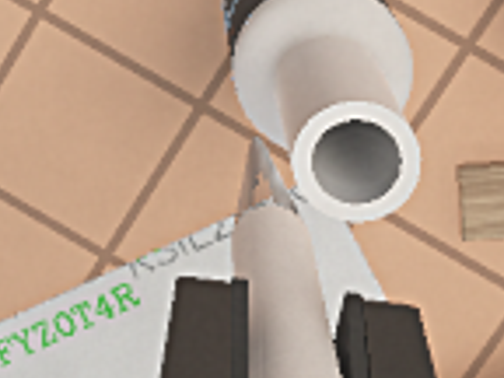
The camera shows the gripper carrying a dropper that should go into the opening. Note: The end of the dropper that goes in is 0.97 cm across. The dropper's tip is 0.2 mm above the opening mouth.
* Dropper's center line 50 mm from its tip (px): (276, 283)
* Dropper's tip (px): (256, 142)
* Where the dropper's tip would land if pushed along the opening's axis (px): (256, 142)
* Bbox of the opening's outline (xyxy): [311, 119, 401, 204]
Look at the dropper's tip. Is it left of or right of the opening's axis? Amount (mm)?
Left, 13.7 mm
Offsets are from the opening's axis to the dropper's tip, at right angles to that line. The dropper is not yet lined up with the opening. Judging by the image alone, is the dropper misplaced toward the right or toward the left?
Toward the left
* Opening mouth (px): (356, 162)
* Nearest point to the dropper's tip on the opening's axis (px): (356, 162)
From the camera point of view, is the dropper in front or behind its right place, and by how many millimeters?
In front, 6.8 mm
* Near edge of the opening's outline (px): (345, 120)
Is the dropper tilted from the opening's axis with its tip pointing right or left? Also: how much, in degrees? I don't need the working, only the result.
Right, 1°
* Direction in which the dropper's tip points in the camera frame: [0.12, -0.17, 0.98]
